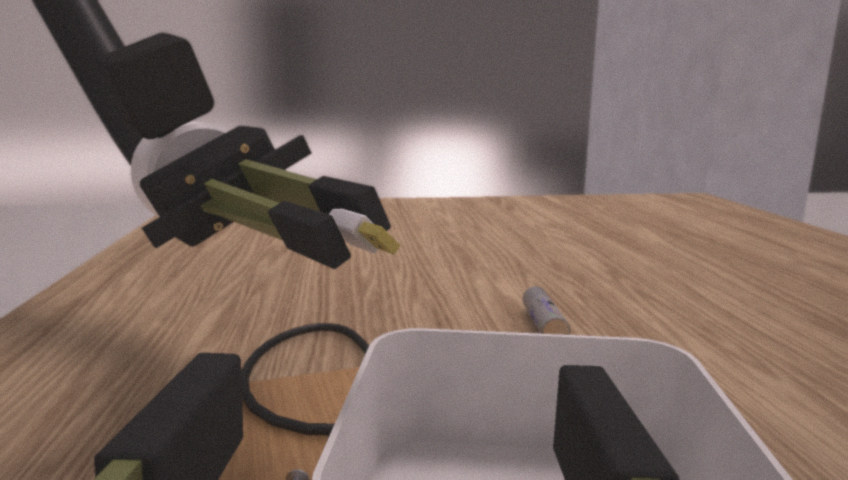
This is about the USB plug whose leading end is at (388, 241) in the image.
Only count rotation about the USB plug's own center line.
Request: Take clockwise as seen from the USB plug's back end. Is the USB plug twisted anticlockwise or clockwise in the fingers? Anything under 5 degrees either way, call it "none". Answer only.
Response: Clockwise

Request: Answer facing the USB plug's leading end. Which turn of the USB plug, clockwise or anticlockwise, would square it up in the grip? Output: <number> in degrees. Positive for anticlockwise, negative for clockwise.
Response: -20
